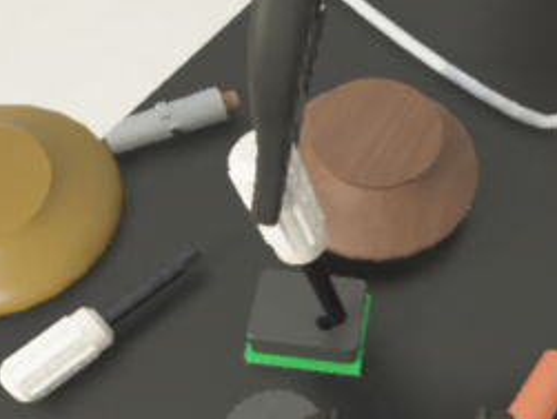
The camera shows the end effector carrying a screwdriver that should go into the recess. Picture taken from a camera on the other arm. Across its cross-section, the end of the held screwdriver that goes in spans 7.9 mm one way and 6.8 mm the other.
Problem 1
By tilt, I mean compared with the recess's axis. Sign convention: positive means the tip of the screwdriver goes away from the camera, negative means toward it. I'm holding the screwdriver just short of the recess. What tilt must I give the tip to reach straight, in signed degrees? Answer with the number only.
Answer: -5
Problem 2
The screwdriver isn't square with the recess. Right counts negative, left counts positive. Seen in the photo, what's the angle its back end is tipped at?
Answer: 14°
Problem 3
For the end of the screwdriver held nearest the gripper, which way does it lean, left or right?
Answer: left
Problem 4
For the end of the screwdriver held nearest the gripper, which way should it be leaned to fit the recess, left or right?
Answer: right
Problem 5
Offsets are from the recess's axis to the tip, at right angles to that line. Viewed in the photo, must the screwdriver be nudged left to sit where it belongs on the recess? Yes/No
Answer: Yes
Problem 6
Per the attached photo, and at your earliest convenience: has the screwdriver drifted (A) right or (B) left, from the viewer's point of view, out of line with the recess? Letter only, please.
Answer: A
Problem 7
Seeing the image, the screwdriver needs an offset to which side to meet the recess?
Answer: The left
